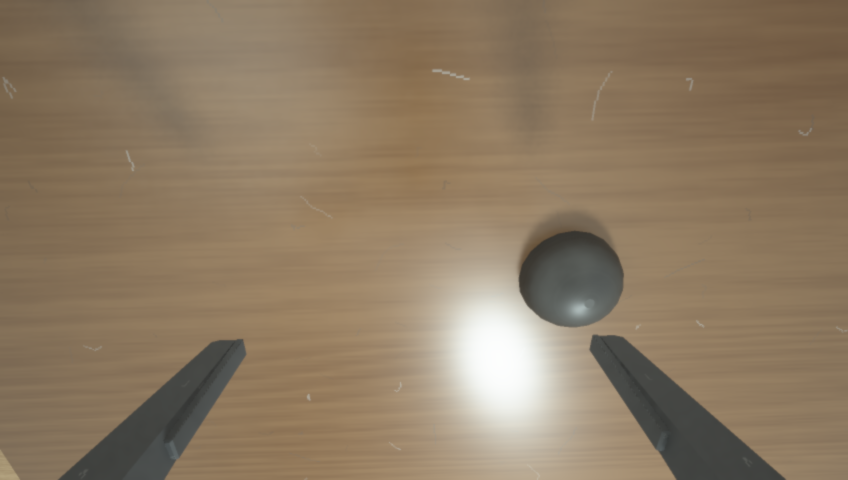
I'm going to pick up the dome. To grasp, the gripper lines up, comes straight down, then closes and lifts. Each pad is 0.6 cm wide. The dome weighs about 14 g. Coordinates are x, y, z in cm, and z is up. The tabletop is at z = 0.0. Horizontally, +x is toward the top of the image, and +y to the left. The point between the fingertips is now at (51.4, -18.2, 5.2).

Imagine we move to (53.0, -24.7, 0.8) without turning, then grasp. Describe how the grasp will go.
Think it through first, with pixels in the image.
Open fingertips: (445, 241) and (705, 239)
Their height above the table: 0.8 cm
Way in: clear.
The fingers overlap it by 0.5 cm from their tips.
They only catch its edge, so the first finger pushes it aside.
Answer: A finger catches its edge, and pushes it aside.

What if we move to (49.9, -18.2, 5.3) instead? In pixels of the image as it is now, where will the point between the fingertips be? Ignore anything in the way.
(419, 384)

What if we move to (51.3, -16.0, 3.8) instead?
(355, 320)

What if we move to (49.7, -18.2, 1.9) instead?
(418, 326)

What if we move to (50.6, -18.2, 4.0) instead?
(419, 340)
